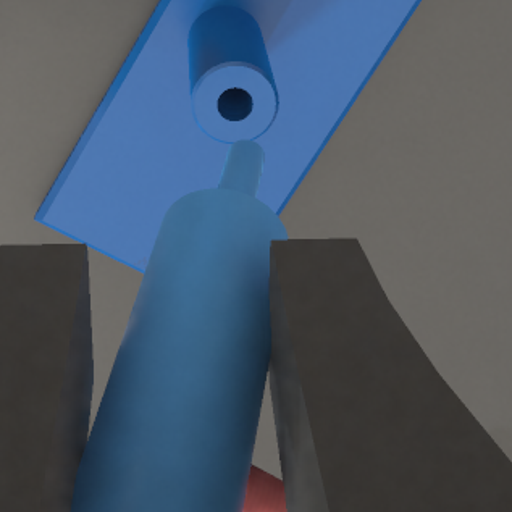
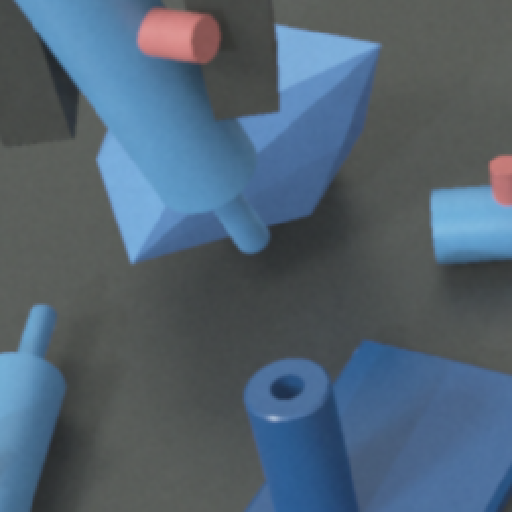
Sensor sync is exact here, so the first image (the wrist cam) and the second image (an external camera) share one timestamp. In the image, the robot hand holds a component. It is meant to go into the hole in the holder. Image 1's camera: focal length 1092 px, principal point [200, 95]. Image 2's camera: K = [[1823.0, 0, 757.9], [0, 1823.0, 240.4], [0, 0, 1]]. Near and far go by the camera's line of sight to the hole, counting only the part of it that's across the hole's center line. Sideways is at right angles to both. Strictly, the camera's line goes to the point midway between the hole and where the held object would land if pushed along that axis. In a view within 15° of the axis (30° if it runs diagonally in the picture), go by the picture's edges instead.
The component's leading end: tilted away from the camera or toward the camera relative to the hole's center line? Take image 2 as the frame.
away

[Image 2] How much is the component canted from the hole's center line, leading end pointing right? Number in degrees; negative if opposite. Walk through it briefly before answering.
Leading end at [254, 240]
30 mm back along its center line: [135, 66]
If it were straight, that would be at [199, 14]
The difference has a component of 74.1 px left
At about 10.66 px/mm, that's 74.1 / 10.66 = 7.0 mm
Its tail end leans asin(7.0 / 30) = 13° that way, so its leading end points right
Answer: 13

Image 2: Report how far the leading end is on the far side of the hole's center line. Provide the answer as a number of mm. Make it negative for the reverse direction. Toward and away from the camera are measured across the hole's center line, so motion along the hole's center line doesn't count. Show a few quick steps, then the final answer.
Image 2: leading end at [254, 240], hole at [287, 387]
Image 1: leading end at [246, 154], hole at [235, 104]
Let g be the gap along the axis, d the offset away from image 2's camera, and s the offset to the right in image 2
s ≈ 0.3 mm
In image 2 it looks 16.6 mm out along the axis: 0.71 g + 0.7 d = 16.6
In image 1 it looks 4.8 mm out along the axis: 0.36 g - 0.93 d + 0.01 s = 4.8
Solving: g = 20.6 mm, d = 2.8 mm
Answer: 2.8
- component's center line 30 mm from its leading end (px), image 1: [185, 391]
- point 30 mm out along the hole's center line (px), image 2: [239, 190]
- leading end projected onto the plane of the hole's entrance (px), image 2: [286, 370]
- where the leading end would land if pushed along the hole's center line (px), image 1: [234, 81]
